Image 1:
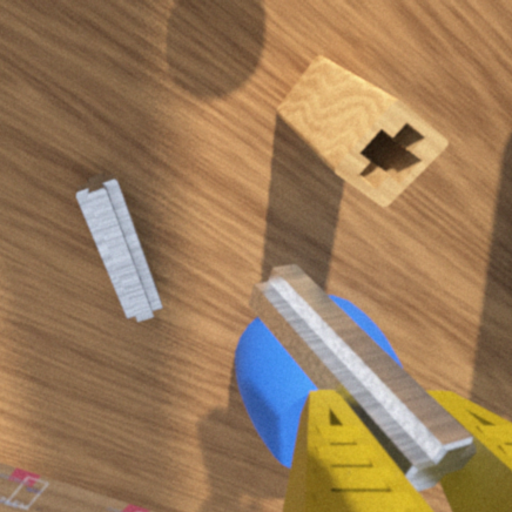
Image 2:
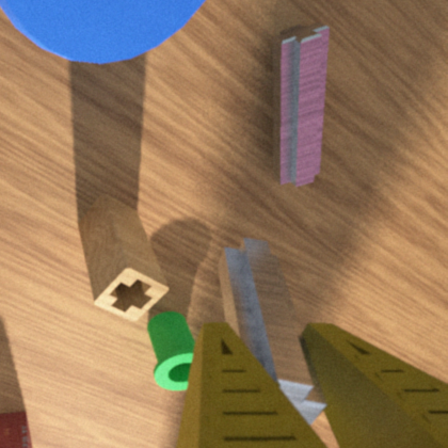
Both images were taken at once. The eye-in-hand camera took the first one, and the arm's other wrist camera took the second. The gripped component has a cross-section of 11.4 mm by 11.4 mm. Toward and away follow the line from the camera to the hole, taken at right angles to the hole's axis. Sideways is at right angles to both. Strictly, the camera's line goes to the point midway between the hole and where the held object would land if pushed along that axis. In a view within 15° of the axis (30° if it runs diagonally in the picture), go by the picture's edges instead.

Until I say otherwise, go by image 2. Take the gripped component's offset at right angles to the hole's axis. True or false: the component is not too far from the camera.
True

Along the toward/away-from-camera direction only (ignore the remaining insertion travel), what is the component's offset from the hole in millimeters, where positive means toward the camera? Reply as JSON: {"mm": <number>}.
{"mm": 8.3}

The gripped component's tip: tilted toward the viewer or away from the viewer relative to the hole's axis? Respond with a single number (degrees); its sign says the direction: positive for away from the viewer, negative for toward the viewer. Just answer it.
11

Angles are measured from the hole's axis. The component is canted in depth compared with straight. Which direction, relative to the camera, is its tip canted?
Away from the camera

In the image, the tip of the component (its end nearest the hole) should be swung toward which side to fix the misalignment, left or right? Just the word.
left

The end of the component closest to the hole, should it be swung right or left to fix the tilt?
It should be swung left.

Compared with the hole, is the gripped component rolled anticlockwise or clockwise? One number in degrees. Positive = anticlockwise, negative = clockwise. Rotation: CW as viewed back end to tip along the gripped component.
29

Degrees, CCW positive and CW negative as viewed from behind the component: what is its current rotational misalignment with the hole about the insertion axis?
29°

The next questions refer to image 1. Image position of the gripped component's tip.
(274, 288)

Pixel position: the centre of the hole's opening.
(390, 157)

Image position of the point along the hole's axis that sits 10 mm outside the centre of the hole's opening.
(416, 177)

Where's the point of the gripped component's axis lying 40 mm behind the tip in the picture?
(421, 448)

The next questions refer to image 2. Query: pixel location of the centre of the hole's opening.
(131, 296)

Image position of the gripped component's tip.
(246, 259)

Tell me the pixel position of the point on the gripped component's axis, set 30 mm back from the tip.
(267, 349)

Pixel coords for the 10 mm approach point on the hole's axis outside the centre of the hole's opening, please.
(138, 321)

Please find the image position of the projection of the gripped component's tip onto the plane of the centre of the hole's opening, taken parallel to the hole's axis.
(227, 230)

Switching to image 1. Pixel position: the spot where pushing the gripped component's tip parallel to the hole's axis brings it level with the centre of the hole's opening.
(259, 258)
